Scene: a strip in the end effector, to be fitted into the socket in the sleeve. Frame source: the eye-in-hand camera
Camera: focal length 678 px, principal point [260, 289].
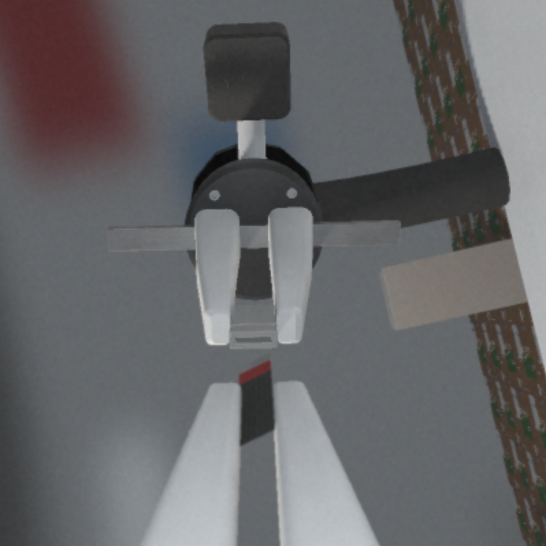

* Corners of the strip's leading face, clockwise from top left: [239, 368], [269, 353], [270, 355], [240, 369]
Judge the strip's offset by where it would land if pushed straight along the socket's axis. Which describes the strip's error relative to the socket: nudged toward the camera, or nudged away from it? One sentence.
It's nudged away from the camera.
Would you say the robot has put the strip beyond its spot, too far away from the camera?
Yes
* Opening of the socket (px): [253, 340]
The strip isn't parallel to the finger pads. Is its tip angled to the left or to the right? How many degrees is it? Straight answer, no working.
0.5 degrees left
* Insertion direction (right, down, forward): [-0.01, -0.28, 0.96]
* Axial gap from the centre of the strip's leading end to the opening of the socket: 11 mm
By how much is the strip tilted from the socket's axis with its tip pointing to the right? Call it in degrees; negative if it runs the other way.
-0.5
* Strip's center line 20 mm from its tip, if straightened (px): [254, 396]
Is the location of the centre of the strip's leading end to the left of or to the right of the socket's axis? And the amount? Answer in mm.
0 mm
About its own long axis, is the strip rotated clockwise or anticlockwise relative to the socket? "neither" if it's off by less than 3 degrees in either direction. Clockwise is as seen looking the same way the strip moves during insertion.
Anticlockwise
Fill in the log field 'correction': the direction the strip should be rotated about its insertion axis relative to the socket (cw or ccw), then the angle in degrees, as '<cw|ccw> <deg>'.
cw 26.2
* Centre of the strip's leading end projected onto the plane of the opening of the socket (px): [254, 345]
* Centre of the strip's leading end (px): [254, 361]
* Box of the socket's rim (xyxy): [235, 337, 271, 343]
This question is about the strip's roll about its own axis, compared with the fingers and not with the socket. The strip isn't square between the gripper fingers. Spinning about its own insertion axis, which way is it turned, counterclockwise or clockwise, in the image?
counterclockwise
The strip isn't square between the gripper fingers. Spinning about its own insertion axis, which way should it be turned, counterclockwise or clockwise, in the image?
clockwise
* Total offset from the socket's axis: 1 mm
